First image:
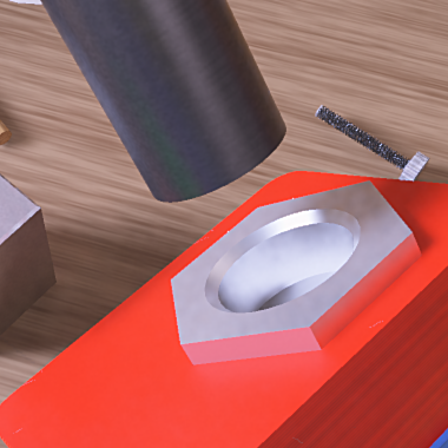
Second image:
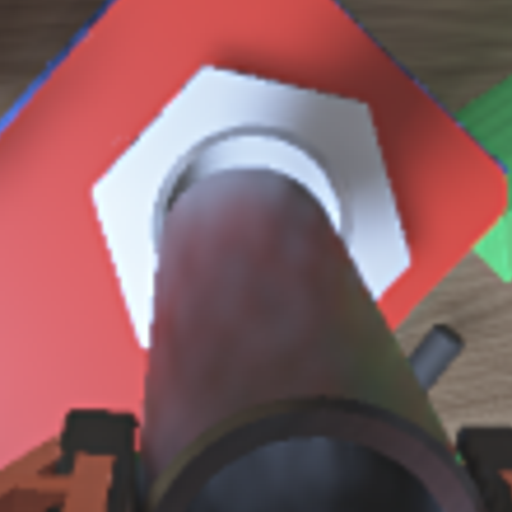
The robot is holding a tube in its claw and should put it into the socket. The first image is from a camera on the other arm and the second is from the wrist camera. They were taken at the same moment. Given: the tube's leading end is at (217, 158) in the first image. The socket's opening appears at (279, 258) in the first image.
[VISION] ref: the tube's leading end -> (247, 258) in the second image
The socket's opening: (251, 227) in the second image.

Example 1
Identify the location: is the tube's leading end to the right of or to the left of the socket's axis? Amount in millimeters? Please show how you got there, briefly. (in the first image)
Tip at (217, 158), socket at (279, 258)
Gap along the axis ≈ 24.0 mm
Pushed straight in, it lands at (272, 262)
Its miss has a component of 8.8 px to the left
Scale that way ≈ 5.21 px/mm
Offset = 8.8 / 5.21 = 1.7 mm
=> 1.7 mm left
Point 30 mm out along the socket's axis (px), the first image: (211, 126)
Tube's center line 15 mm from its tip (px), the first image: (179, 86)
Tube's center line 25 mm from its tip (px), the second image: (254, 292)
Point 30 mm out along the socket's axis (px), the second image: (260, 261)
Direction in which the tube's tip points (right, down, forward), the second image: [0.02, -0.28, 0.96]
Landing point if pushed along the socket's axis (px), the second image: (242, 231)
